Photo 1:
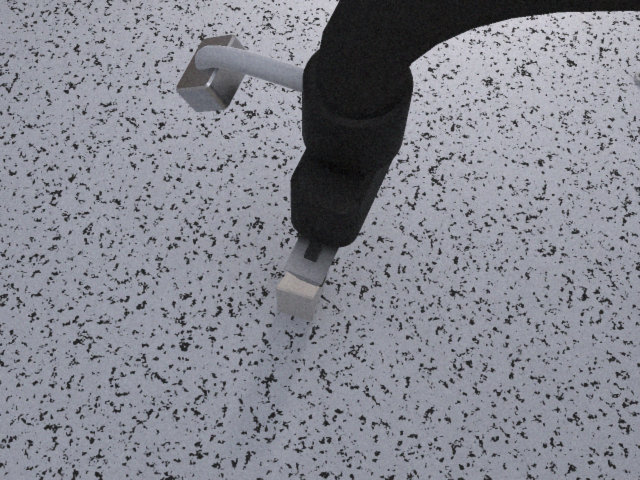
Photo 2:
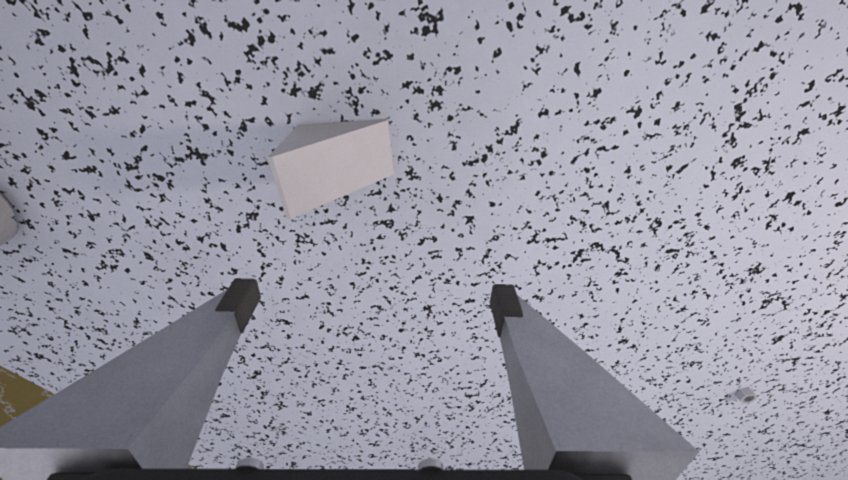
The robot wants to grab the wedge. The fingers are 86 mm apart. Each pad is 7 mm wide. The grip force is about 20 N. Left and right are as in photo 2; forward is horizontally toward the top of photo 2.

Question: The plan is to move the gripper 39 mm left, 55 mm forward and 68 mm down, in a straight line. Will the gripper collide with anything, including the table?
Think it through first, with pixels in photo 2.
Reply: Path of the gripper's tip: (376, 290) to (293, 95)
Height above the table: 91 mm to 24 mm
Nothing is in the way.
Answer: No.
